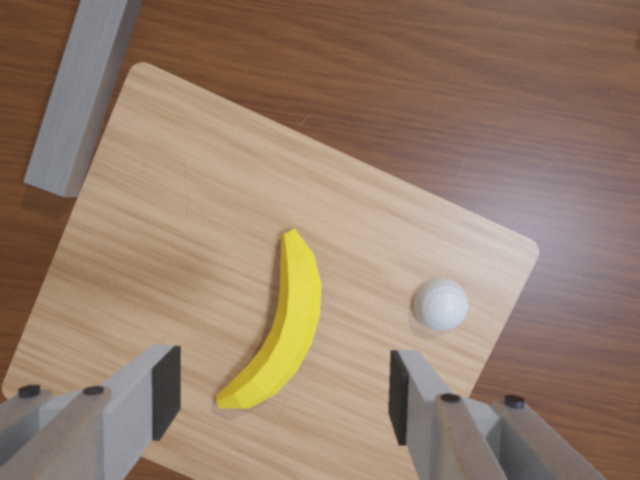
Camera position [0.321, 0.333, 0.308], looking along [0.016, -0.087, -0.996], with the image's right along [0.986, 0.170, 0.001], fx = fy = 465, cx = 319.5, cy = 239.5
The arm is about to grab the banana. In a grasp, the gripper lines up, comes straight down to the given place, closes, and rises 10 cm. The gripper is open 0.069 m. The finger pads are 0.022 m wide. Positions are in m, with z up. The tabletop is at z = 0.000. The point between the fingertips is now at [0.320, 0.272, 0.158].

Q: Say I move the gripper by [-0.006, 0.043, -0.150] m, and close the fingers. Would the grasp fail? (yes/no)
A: yes

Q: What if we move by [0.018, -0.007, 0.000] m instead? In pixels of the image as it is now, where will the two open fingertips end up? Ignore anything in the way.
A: [232, 406] and [438, 410]

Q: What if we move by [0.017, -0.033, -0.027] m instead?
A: [232, 438] and [406, 442]

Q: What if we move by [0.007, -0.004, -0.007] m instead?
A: [205, 384] and [403, 388]

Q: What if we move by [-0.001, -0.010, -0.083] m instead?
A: [223, 332] and [358, 335]

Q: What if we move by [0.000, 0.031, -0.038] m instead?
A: [219, 269] and [388, 273]

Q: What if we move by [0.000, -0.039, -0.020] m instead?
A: [183, 455] and [363, 458]

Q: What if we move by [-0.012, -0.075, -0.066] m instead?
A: [174, 469] and [315, 472]

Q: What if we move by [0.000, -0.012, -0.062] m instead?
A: [217, 350] and [364, 353]
